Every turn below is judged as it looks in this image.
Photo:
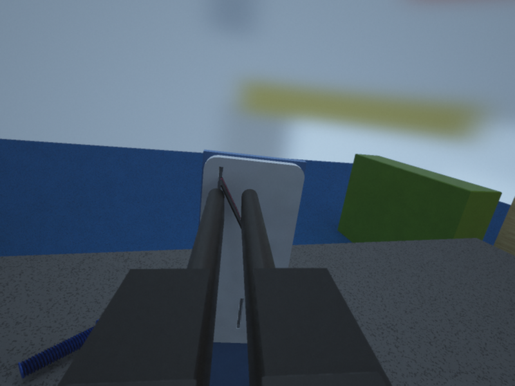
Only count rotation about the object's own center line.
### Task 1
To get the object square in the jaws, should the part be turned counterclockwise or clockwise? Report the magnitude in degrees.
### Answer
Clockwise, 26°
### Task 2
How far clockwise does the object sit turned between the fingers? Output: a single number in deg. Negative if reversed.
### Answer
-26
